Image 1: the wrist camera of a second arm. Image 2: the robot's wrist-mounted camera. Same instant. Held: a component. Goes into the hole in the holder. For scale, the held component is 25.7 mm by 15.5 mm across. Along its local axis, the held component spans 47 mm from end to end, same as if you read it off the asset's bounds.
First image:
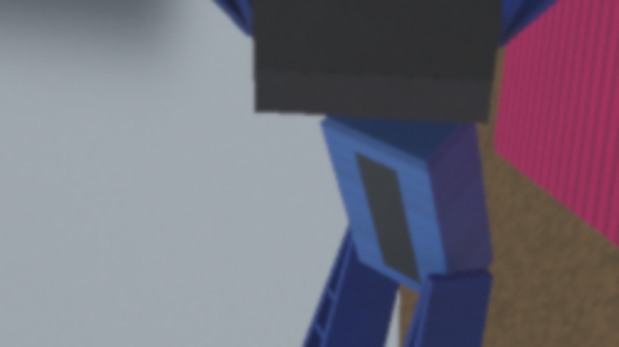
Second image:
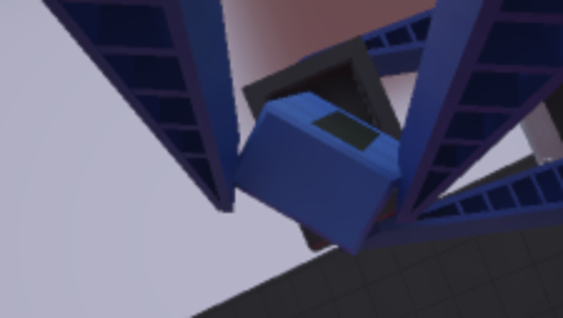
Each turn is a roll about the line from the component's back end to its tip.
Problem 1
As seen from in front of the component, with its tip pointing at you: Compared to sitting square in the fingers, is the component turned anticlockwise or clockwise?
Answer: anticlockwise
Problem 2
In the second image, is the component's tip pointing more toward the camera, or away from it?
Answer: away
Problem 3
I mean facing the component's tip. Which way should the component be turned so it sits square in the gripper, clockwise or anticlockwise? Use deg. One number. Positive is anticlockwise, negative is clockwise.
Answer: -25
